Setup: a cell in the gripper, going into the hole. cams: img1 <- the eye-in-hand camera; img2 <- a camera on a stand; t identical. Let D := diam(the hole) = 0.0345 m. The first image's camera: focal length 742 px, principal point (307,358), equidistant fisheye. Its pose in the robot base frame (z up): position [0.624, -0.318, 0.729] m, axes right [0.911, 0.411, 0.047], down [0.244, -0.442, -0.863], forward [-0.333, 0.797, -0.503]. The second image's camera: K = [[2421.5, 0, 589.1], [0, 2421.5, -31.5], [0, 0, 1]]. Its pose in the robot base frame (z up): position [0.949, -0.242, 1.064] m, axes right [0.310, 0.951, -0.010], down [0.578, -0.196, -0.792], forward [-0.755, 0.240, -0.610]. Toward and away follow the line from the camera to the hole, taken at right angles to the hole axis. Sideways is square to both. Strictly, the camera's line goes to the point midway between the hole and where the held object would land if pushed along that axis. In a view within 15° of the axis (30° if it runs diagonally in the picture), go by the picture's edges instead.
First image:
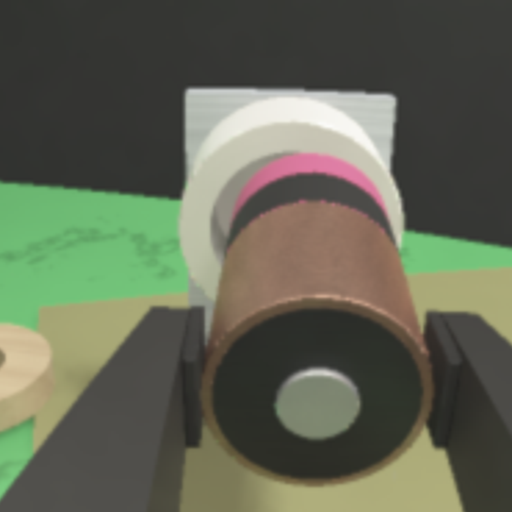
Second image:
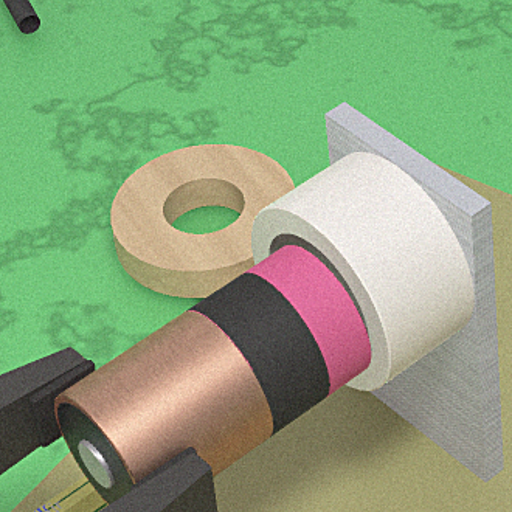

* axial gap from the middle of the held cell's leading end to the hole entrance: 1.1 mm
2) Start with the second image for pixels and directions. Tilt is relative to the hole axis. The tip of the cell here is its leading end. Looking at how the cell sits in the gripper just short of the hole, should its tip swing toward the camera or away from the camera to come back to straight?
Its tip should swing 3.7° away from the camera.
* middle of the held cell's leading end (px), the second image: (325,307)
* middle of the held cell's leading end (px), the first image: (309,227)
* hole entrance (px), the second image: (318,300)
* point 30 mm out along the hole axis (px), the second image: (213,371)
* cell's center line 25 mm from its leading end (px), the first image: (312,282)
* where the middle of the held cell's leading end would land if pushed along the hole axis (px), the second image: (329,304)
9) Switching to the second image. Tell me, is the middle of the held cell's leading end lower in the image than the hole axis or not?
yes
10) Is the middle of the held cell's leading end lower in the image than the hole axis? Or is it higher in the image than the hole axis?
lower
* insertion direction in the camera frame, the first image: [-0.06, -0.50, 0.86]
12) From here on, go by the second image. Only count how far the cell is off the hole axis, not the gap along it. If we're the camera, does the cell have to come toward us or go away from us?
away from us
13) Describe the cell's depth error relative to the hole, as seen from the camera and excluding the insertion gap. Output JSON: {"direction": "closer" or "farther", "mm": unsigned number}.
{"direction": "closer", "mm": 3.4}
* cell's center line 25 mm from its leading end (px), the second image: (235,368)
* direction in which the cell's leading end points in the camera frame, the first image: [-0.01, -0.55, 0.84]
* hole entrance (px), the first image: (291,230)
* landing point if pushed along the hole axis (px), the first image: (309,225)
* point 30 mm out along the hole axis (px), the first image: (297,290)
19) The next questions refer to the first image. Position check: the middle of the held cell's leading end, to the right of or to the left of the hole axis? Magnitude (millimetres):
4.0 mm right
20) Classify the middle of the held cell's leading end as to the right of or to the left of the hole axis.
right
